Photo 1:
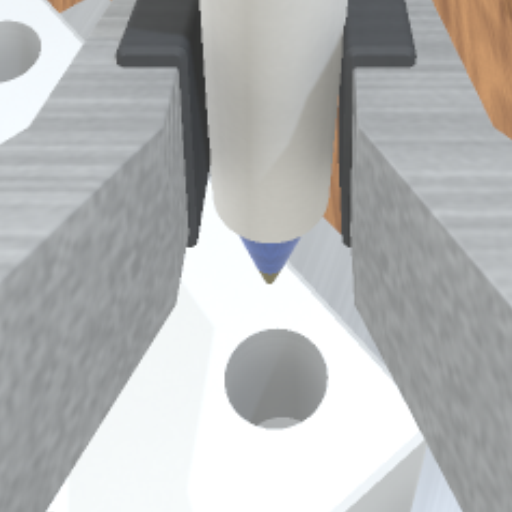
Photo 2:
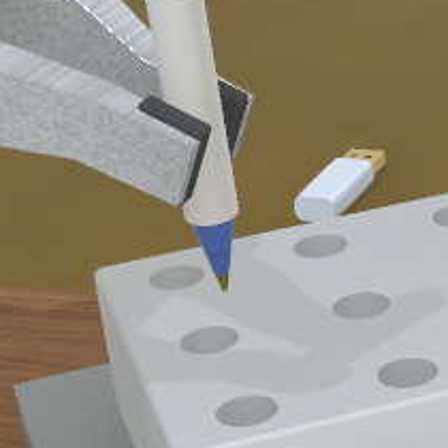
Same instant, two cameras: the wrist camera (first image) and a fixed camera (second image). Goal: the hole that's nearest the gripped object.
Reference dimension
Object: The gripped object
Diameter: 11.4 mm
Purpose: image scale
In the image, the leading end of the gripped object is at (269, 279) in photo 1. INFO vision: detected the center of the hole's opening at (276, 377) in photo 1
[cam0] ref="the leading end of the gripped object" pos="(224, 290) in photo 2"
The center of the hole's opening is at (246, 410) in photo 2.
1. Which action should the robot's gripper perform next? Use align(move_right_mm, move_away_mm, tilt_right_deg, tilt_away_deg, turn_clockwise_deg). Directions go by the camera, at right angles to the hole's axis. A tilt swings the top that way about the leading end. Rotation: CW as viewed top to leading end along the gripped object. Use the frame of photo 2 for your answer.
align(0.7, -0.4, 1, 2, 0)
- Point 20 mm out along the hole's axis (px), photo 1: (271, 311)
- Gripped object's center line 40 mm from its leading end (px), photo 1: (273, 50)
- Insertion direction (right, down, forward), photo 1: [0.00, 0.65, 0.76]
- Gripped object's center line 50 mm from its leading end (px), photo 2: (187, 72)
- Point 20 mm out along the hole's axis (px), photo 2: (234, 330)
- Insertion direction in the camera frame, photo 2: [0.08, 0.88, 0.48]
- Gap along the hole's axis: 29.6 mm
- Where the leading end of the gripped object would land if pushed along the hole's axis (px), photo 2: (243, 410)
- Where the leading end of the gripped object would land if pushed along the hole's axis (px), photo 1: (276, 383)
